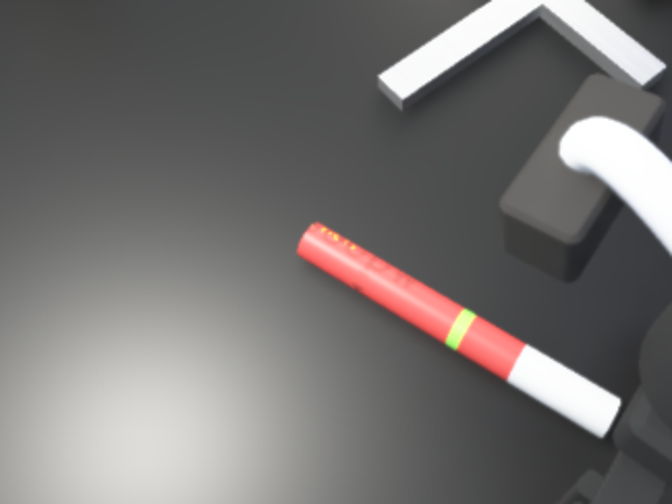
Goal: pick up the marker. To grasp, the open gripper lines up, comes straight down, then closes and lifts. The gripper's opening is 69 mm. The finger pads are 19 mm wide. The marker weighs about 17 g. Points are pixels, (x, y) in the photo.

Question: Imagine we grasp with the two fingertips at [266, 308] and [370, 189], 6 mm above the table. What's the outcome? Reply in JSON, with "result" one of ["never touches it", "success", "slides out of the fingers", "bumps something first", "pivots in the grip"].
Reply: {"result": "success"}
